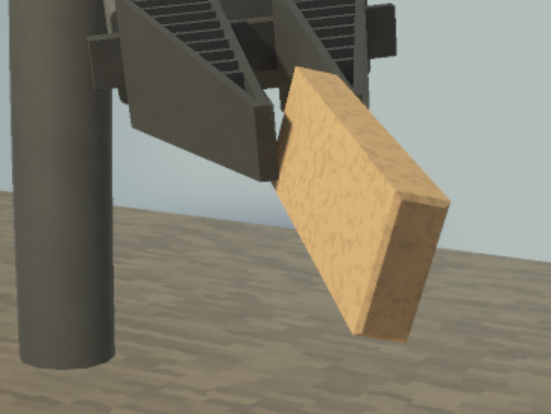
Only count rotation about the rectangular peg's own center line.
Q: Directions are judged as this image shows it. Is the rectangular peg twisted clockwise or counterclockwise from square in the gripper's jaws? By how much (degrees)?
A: 19° clockwise
